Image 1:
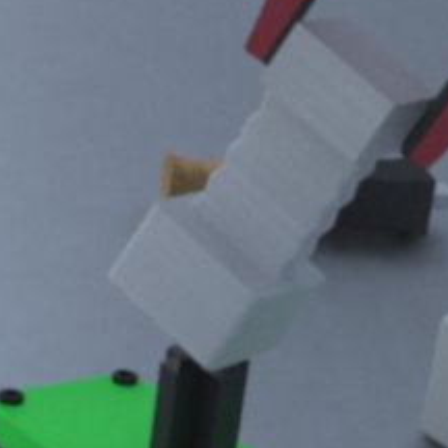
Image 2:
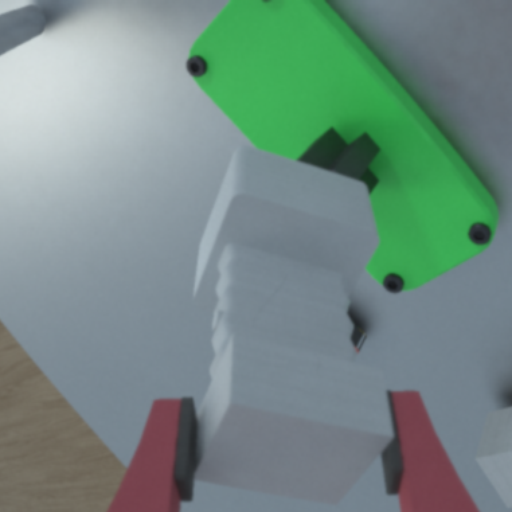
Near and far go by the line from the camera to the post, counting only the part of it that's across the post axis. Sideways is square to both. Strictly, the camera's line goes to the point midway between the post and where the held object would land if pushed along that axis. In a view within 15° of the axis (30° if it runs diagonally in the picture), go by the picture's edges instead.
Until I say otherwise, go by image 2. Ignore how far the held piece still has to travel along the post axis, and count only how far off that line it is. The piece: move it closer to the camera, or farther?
Closer
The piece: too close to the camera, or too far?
Too far
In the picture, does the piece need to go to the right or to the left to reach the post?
It needs to go to the right.
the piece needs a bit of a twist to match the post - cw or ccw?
cw
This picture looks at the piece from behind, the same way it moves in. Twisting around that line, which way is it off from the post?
Counterclockwise.
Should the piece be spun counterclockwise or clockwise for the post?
Clockwise
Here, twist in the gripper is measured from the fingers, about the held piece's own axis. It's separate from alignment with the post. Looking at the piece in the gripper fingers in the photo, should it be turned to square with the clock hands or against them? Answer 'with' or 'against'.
against
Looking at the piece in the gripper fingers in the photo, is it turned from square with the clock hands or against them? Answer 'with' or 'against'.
with
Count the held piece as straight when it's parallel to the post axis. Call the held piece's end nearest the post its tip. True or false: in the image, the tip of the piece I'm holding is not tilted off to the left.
False
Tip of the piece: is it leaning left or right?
Left.
